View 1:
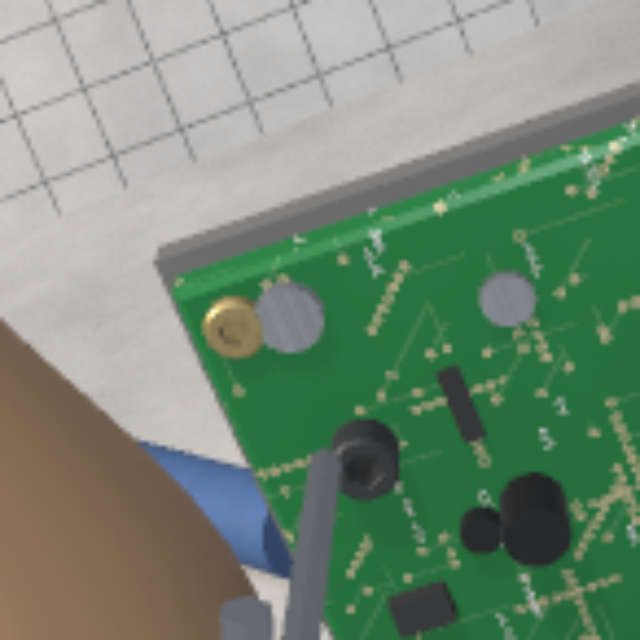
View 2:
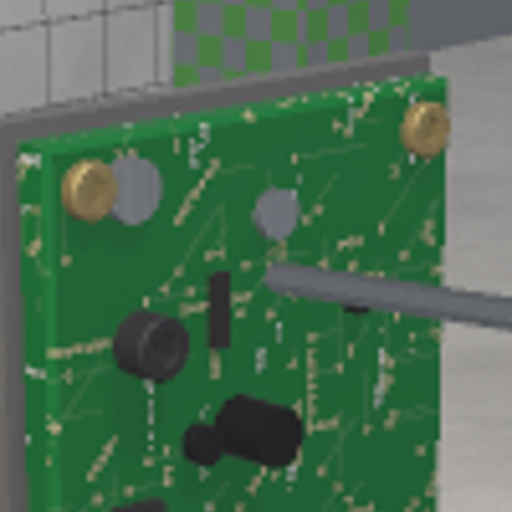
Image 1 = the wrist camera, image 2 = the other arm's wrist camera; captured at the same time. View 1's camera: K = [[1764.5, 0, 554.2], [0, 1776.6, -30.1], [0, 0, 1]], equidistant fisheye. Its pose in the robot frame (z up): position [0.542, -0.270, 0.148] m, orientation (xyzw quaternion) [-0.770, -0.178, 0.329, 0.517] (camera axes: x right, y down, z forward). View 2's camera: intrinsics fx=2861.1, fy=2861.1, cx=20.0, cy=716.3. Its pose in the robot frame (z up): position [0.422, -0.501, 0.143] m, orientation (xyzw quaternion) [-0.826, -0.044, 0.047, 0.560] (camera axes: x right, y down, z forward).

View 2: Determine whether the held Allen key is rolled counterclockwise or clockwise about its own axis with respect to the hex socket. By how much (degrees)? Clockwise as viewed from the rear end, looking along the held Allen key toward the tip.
Hard to tell from this view: probably between 34 deg clockwise and 4 deg counterclockwise. I'd look again from closer, or from another side.
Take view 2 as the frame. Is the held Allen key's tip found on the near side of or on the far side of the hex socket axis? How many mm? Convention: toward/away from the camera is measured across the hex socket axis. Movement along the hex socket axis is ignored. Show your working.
View 2: tip at (273, 276), hex socket at (166, 350)
View 1: tip at (325, 462), hex socket at (363, 471)
Let g be the gap along the axis, d the offset away from view 2's camera, and s the offset downward in view 2
s ≈ -10.9 mm
In view 2 it looks 9.1 mm out along the axis: 0.67 g + 0.74 d + 0.02 s = 9.1
In view 1 it looks -3.7 mm across the axis (right is positive): 1.0 d + 0.07 s = -3.7
Solving: g = 17.2 mm, d = -2.9 mm
Final answer: near side, 2.9 mm
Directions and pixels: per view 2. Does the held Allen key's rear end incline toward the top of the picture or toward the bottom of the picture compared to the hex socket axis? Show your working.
Tip at (273, 276)
30 mm back along its center line: (472, 308)
If it were straight, that would be at (472, 324)
The difference has a component of 15.5 px toward the top of the picture
At about 9.97 px/mm, that's 15.5 / 9.97 = 1.6 mm
Its rear end leans asin(1.6 / 30) = 3° that way, so its tip points toward the bottom of the picture
Final answer: up
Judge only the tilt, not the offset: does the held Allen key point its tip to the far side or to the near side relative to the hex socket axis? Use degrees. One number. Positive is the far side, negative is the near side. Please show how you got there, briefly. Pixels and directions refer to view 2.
If it were straight, the held Allen key would be seen about 44° from end-on
It's seen about 43° from end-on
Its rear end leans 44 - 43 = 1° to the near side, so its tip points to the far side
Final answer: +1
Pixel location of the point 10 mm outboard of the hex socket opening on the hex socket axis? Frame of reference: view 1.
(361, 519)
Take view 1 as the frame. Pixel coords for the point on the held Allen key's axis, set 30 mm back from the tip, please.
(302, 625)
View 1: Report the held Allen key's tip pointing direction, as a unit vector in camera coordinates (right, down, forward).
[-0.06, -0.19, 0.98]
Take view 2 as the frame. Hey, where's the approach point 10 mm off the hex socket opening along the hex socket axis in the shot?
(223, 366)
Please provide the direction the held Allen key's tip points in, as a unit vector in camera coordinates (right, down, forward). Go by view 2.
[-0.61, -0.22, 0.76]
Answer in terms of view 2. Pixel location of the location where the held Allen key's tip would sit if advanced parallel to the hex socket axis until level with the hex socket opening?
(172, 252)
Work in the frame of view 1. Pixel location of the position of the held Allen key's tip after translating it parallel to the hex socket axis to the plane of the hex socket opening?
(333, 381)
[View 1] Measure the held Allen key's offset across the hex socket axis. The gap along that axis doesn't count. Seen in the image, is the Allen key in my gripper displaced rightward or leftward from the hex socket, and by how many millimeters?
Leftward, 3.9 mm
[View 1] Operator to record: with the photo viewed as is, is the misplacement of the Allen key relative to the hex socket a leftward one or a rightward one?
Leftward
